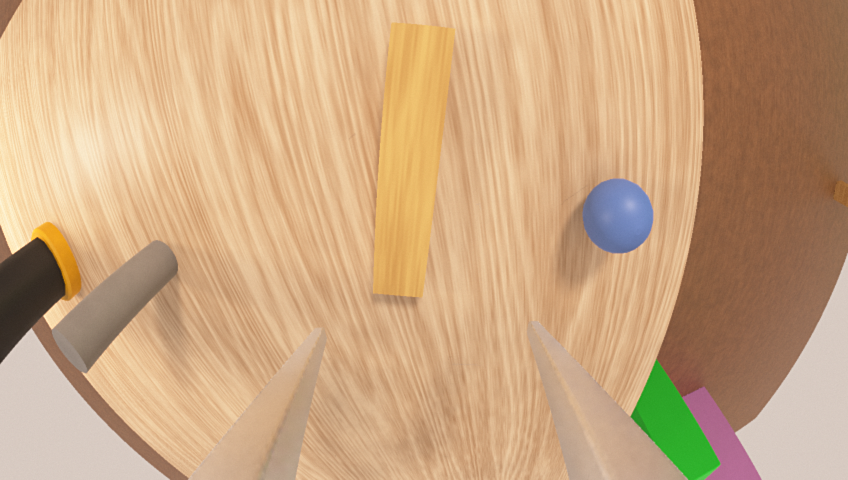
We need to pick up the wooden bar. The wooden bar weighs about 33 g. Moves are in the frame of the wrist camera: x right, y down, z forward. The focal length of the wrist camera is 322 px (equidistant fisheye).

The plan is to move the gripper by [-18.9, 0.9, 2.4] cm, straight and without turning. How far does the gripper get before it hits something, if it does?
About 13.1 cm

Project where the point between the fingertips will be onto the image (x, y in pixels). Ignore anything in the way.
[132, 308]

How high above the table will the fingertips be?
5.4 cm

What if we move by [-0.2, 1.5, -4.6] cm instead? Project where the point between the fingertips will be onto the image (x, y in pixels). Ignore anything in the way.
[421, 434]

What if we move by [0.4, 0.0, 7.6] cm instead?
[432, 297]

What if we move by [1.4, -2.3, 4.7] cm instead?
[452, 264]

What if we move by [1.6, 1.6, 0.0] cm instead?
[465, 370]

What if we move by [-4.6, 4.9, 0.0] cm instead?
[322, 432]

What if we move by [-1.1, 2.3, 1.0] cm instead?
[401, 376]

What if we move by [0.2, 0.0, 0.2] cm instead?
[430, 330]

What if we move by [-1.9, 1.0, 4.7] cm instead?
[390, 325]
